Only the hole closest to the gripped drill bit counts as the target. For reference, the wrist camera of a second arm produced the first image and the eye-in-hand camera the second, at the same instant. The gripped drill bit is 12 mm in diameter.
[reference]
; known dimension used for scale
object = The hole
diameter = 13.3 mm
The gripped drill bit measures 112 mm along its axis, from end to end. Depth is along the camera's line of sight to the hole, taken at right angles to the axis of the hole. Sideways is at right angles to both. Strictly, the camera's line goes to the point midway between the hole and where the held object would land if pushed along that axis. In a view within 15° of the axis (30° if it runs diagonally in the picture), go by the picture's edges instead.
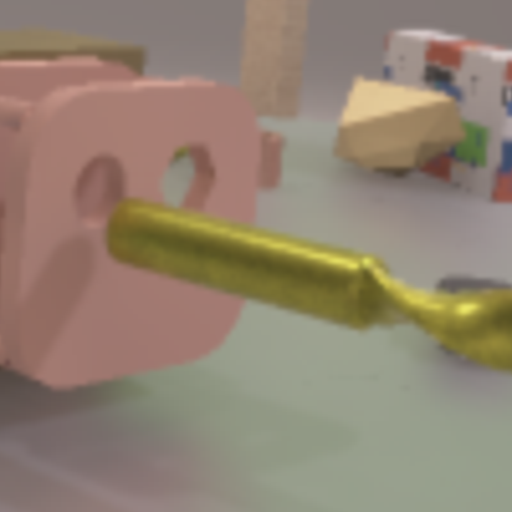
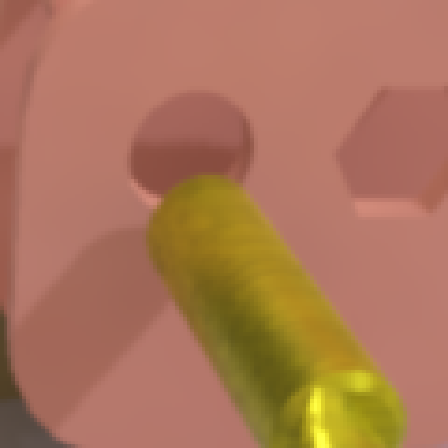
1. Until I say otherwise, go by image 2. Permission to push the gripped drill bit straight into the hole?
Not yet. Swing the gripped drill bit's tail end 2° to the left, pivoting on its leading end. Shift the gripped drill bit 3 mm to the right and 5 mm nearer to the camera. Then slide it straight in.
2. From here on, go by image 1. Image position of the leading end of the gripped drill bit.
(123, 229)
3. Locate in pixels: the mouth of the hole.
(100, 190)
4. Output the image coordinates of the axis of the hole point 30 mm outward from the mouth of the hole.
(233, 227)
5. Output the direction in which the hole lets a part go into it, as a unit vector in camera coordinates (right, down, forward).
[-0.62, -0.12, 0.78]
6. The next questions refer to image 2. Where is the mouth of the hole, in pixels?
(191, 155)
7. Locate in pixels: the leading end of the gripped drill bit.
(199, 228)
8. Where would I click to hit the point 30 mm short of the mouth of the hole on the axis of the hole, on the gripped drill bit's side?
(252, 264)
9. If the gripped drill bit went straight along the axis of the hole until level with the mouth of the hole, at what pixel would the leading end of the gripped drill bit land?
(189, 208)
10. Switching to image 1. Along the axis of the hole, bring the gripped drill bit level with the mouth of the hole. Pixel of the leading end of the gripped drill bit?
(99, 222)
